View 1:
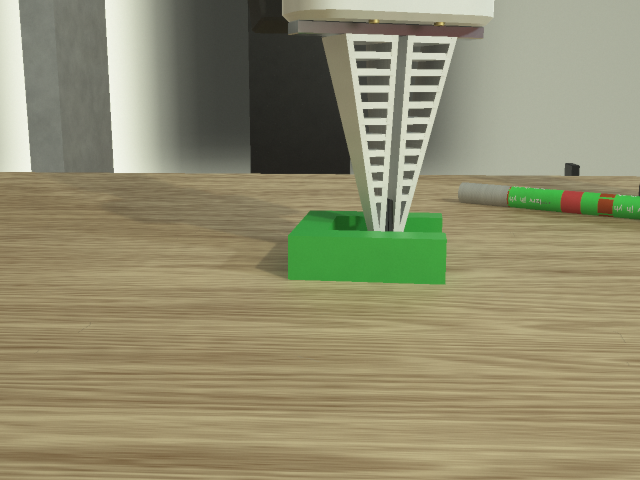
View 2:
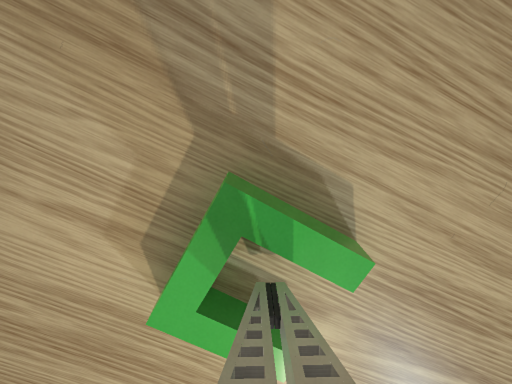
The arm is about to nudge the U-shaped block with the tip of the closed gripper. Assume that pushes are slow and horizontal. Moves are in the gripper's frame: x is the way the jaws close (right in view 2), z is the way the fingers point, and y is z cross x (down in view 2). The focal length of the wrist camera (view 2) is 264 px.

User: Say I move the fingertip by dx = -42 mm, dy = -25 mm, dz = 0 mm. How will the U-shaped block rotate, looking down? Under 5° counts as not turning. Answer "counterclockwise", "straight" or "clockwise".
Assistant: straight

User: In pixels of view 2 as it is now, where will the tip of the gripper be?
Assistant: (179, 241)

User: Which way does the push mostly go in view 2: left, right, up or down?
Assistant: left

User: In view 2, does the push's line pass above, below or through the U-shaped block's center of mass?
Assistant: Through it
